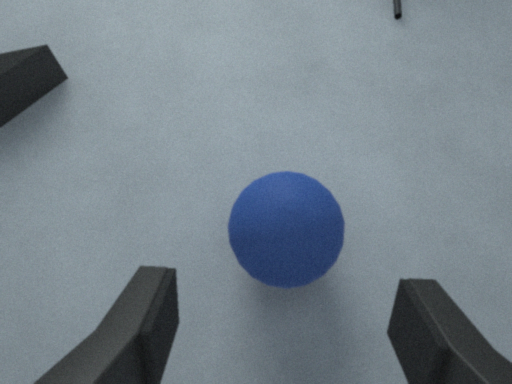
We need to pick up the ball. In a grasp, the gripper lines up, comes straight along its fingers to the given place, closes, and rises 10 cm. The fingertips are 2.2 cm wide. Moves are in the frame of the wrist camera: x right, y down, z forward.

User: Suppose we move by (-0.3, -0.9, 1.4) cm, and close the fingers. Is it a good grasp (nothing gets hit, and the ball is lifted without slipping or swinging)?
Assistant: No.

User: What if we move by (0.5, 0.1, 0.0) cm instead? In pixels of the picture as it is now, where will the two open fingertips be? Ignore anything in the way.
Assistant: (195, 299) and (409, 310)

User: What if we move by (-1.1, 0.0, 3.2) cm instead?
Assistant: (168, 272) and (334, 280)
